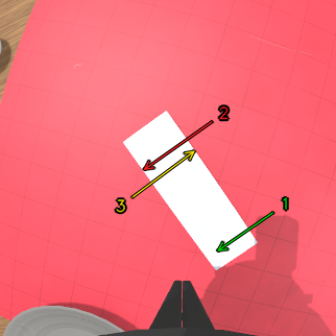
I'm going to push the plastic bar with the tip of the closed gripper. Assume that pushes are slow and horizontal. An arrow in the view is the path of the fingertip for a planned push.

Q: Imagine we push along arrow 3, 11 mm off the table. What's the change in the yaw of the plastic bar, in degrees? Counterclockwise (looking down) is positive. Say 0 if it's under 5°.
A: -35
